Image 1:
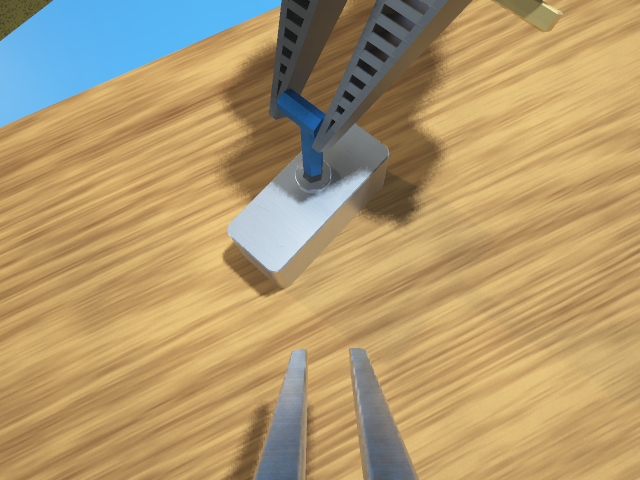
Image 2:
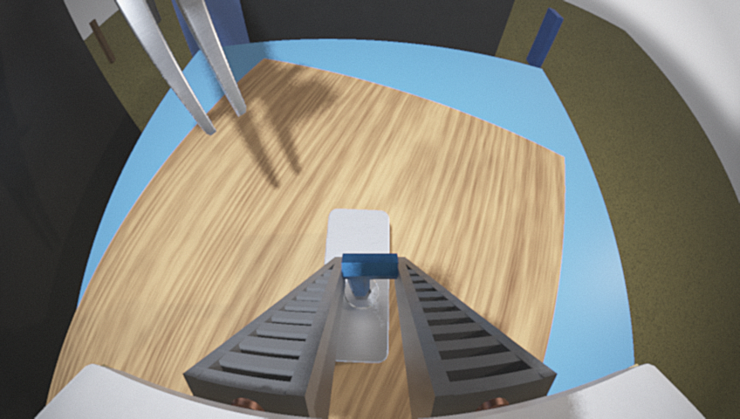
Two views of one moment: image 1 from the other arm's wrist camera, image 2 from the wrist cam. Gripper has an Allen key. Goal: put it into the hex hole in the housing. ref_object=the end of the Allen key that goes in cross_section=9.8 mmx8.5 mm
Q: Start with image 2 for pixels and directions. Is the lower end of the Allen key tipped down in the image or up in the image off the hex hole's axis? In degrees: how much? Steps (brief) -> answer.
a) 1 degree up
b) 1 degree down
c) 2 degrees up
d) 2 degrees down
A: Lower end at (360, 288)
30 mm back along its center line: (357, 274)
If it were straight, that would be at (360, 272)
The difference has a component of 2.1 px down in the image
At about 2.43 px/mm, that's 2.1 / 2.43 = 0.9 mm
Its upper end leans asin(0.9 / 30) = 2° that way, so its lower end points up in the image
Answer: c

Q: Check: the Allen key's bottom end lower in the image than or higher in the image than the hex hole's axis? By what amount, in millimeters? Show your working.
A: Lower end at (360, 288), hex hole at (361, 291)
Gap along the axis ≈ 6.8 mm
Pushed straight in, it lands at (360, 291)
Its miss has a component of 0.1 px up in the image
Scale that way ≈ 1.88 px/mm
Offset = 0.1 / 1.88 = 0.1 mm
Answer: Higher, 0.1 mm

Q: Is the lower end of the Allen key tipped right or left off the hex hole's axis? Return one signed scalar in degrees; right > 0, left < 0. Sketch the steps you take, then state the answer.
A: Lower end at (360, 288)
30 mm back along its center line: (357, 274)
If it were straight, that would be at (360, 272)
The difference has a component of 3.1 px left
At about 2.54 px/mm, that's 3.1 / 2.54 = 1.2 mm
Its upper end leans asin(1.2 / 30) = 2° that way, so its lower end points right
Answer: 2

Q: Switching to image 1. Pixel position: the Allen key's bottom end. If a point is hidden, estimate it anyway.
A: (313, 168)

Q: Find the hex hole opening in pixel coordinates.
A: (313, 173)

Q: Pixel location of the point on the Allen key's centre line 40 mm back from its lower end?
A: (311, 121)

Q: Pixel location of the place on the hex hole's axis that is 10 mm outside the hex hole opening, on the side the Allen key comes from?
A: (311, 164)

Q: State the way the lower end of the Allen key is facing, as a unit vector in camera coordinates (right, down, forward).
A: [0.01, 0.30, 0.95]

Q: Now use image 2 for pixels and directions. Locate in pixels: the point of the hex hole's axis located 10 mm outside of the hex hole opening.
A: (361, 286)

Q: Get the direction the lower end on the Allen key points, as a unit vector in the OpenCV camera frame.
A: [0.00, 0.45, 0.90]

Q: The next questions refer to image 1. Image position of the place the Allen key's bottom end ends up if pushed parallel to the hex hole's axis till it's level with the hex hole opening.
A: (314, 174)
